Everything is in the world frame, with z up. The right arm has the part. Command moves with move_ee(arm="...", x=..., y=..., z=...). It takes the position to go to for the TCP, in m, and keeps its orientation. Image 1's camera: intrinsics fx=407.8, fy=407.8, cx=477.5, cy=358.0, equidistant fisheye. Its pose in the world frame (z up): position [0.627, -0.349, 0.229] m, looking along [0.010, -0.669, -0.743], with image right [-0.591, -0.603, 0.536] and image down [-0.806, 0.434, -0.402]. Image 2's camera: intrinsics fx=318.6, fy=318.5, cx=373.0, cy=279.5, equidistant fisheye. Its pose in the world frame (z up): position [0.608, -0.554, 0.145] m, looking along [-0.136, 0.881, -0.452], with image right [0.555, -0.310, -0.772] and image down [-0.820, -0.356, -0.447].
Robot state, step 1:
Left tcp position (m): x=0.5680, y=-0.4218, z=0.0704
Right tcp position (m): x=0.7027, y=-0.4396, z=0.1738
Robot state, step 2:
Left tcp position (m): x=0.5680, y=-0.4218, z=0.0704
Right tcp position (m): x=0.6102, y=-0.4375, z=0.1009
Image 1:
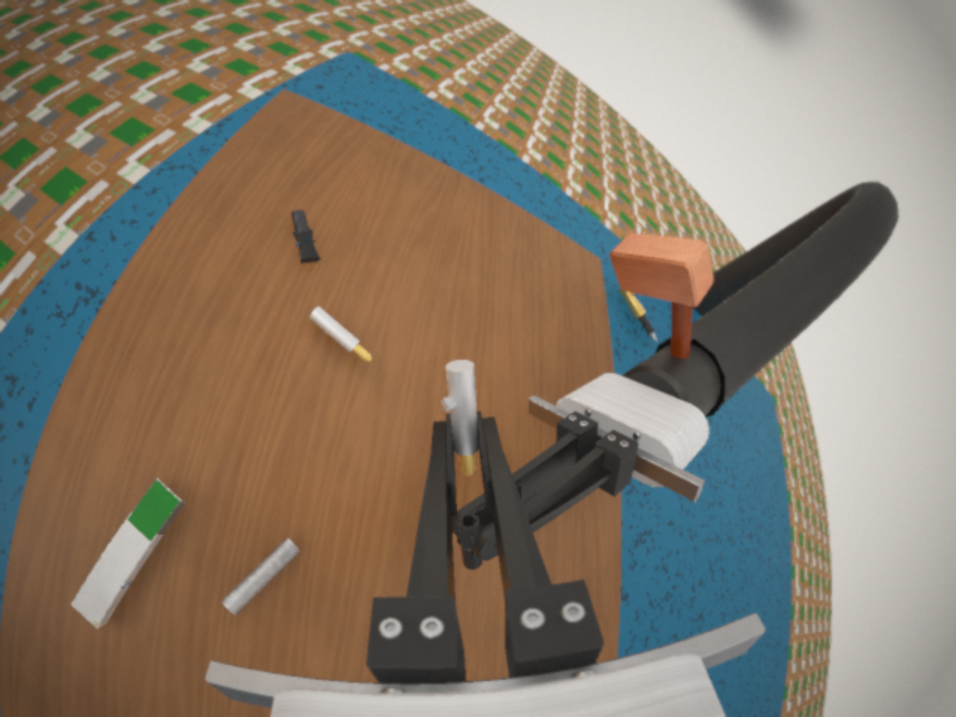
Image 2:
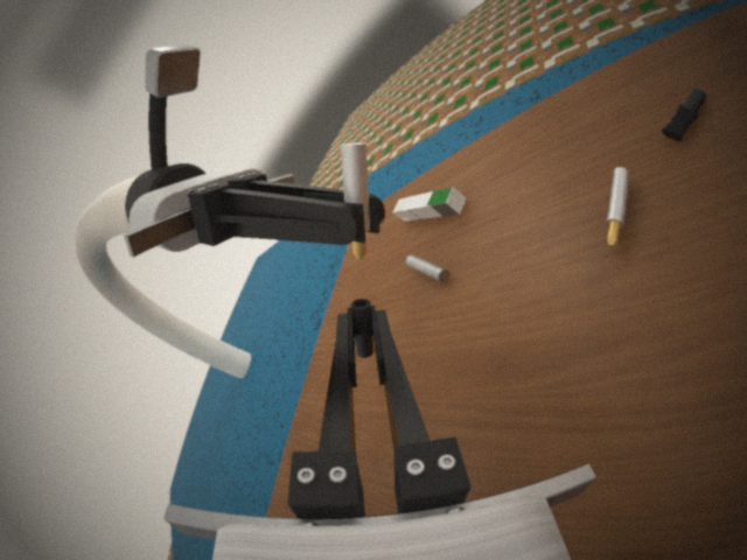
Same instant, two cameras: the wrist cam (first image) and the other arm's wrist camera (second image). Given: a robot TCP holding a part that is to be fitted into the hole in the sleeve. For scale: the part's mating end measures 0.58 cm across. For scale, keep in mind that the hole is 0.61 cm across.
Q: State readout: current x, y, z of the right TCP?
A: x=0.6102, y=-0.4375, z=0.1009

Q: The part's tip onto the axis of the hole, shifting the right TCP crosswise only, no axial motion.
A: move_ee(arm="right", x=0.6100, y=-0.4342, z=0.1016)

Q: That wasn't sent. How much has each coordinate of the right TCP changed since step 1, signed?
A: x=-0.0925, y=0.0021, z=-0.0729

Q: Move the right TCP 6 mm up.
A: move_ee(arm="right", x=0.6102, y=-0.4375, z=0.1069)
